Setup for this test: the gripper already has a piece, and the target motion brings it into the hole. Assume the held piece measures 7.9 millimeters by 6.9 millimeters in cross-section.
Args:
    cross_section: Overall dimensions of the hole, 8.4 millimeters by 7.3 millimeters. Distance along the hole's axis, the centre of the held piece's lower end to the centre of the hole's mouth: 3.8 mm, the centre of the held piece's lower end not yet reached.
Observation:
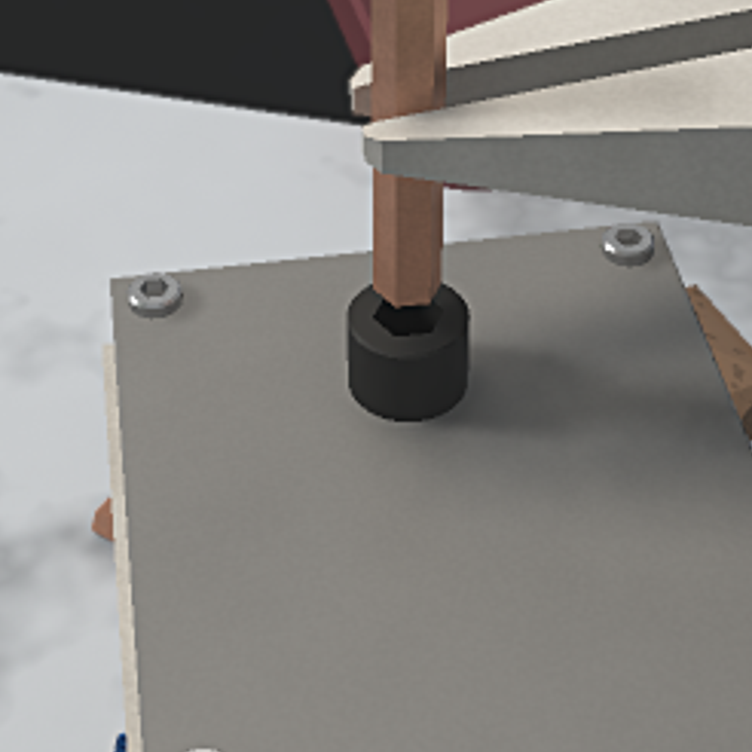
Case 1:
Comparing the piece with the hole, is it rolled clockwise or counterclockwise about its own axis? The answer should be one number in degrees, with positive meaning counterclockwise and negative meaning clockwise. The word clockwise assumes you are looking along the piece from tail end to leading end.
0
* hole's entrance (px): (408, 313)
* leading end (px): (407, 288)
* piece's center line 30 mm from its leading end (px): (409, 74)
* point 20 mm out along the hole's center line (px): (408, 178)
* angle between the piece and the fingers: 90°
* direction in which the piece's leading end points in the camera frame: [0.00, 0.78, 0.62]
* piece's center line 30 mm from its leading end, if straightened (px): (408, 74)
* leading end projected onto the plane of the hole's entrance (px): (407, 313)
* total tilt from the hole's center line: 0°
